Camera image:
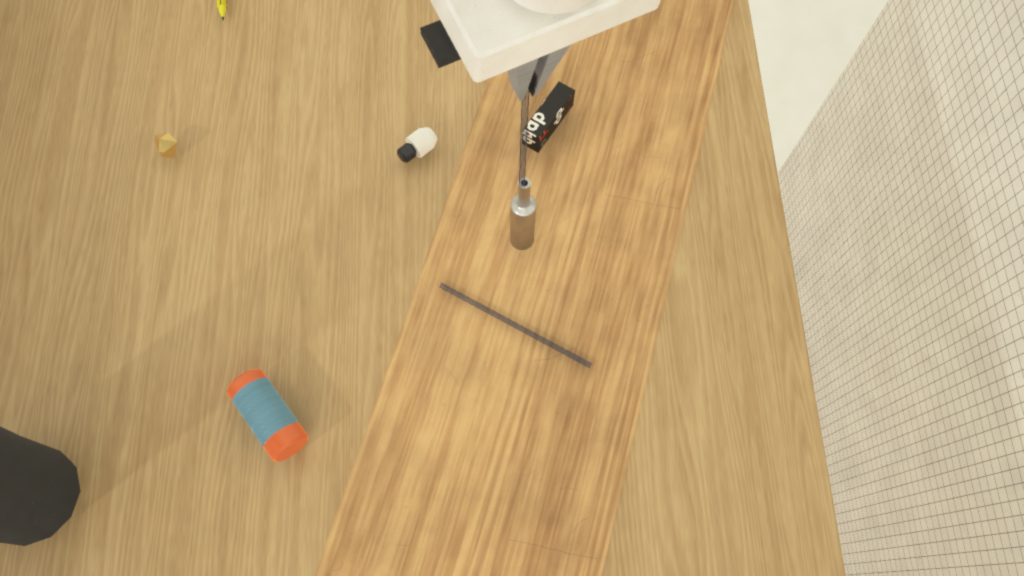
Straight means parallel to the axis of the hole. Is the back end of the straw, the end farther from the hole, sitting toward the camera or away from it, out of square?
Toward the camera
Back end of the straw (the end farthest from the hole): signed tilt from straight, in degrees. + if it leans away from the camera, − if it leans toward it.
-3°
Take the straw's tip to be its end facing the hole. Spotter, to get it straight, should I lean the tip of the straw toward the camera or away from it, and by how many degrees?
Toward the camera, 3°
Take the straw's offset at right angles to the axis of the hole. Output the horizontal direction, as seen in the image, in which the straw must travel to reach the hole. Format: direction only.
right
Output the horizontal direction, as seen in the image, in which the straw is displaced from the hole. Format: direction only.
left
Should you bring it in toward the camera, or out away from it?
Out away from it
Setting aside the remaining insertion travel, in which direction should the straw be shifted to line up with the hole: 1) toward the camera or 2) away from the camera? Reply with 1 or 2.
2
